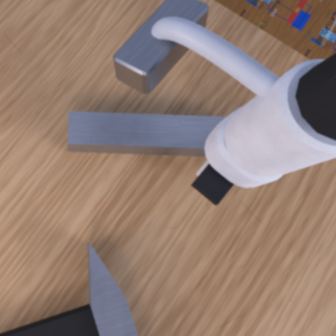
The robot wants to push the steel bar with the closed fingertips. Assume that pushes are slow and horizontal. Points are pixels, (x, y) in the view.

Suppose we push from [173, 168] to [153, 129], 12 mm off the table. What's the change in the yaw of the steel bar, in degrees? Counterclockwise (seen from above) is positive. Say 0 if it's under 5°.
13
